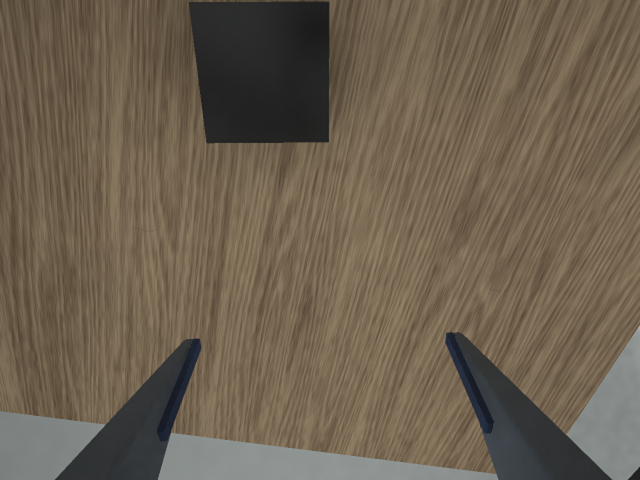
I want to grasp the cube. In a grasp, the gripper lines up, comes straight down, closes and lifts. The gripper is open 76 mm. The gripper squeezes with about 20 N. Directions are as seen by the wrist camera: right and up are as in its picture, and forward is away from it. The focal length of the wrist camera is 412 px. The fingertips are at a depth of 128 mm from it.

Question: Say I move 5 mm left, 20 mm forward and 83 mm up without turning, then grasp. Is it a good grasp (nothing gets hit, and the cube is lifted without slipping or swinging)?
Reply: Yes
